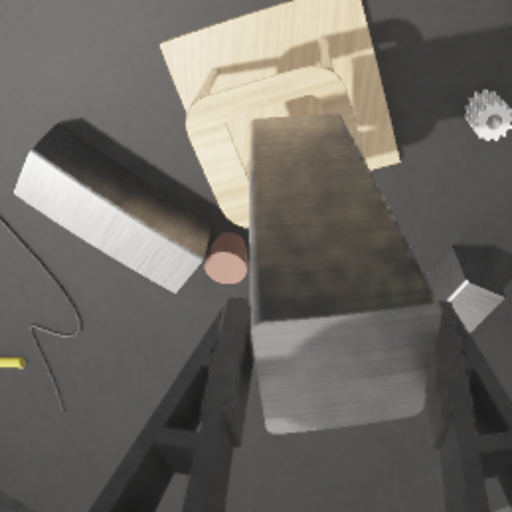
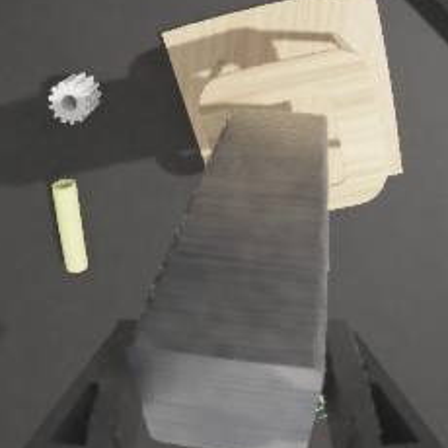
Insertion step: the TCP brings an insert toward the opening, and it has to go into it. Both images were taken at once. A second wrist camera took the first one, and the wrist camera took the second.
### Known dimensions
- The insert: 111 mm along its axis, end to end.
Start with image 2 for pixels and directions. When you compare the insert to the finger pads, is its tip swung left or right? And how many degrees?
Right, 10°
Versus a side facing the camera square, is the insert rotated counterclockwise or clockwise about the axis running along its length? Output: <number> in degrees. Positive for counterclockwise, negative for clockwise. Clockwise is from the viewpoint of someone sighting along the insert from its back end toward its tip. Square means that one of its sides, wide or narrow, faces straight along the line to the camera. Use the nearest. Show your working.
Across its tip, its midline runs from [230, 151] to [324, 158]
Square to the camera, that would run from [230, 145] to [323, 164]
So it's rolled about 8° counterclockwise
=> 8
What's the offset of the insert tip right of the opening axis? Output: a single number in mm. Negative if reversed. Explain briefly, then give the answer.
Tip at [277, 154], opening at [290, 148]
Gap along the axis ≈ 8.0 mm
Pushed straight in, it lands at [276, 146]
Its miss has a component of 13.7 px left
Scale that way ≈ 2.55 px/mm
Offset = 13.7 / 2.55 = 5.4 mm
=> -5.4
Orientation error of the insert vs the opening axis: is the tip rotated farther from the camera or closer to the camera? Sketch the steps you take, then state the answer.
If it were straight, the insert would be seen about 23° from end-on
It's seen about 28° from end-on
Its back end leans 28 - 23 = 5° farther from the camera, so its tip points closer to the camera
=> Closer
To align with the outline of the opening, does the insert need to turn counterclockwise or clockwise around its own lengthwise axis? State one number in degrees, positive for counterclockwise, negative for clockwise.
15
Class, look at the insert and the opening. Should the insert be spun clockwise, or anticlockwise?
anticlockwise
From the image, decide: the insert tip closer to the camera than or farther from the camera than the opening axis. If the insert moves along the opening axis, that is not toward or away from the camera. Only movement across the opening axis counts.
Closer
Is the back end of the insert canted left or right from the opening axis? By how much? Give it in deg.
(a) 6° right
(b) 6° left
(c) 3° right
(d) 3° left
b
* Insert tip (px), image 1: [297, 158]
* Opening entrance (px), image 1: [284, 148]
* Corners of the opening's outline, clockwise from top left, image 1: [223, 118], [317, 92], [342, 176], [255, 198]
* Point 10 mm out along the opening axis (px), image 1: [283, 160]
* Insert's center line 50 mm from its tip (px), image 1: [312, 224]
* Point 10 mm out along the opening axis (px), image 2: [291, 158]
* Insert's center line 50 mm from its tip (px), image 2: [261, 233]
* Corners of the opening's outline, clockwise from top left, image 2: [229, 114], [330, 91], [347, 182], [254, 201]
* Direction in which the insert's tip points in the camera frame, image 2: [0.17, -0.63, 0.76]
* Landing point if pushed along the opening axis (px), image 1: [297, 149]
